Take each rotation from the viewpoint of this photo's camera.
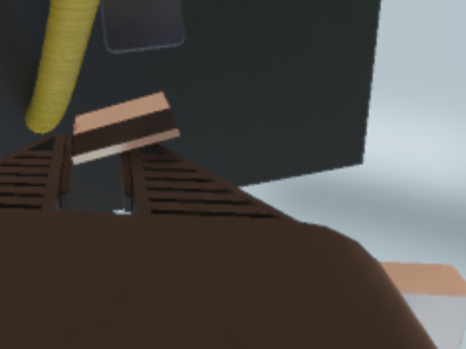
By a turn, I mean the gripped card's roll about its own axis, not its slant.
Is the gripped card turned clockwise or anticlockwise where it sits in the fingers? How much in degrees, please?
18° anticlockwise
